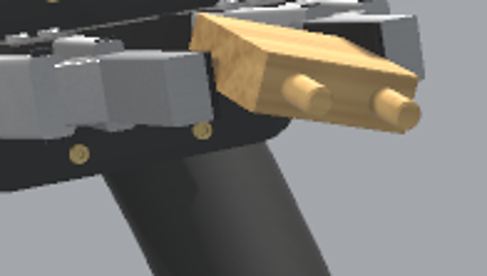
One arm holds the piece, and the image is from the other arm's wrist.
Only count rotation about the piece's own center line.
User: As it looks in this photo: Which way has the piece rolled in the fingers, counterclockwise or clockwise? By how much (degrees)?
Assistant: clockwise, 18°

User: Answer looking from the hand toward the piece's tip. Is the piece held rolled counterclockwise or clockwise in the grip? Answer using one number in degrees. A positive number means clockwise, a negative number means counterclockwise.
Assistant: -18
